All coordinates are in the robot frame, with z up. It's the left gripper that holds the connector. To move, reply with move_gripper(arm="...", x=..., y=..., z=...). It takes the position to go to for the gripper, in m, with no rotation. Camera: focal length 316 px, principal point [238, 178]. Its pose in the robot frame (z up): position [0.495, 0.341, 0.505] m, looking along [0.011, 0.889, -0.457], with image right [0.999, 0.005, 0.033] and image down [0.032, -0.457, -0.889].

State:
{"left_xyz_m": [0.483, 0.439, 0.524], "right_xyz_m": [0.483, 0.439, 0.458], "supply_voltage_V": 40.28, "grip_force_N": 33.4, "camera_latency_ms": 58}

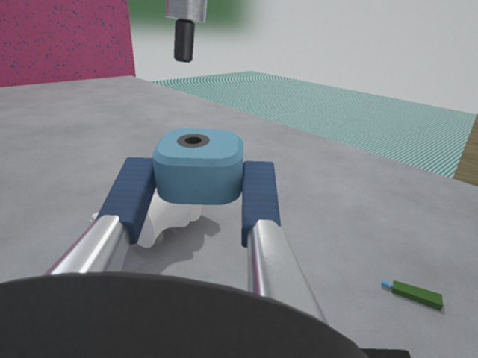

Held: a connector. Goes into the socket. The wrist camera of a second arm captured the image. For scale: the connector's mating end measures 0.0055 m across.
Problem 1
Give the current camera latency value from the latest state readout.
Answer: 58 ms
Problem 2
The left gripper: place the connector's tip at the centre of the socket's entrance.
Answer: move_gripper(arm="left", x=0.485, y=0.441, z=0.499)
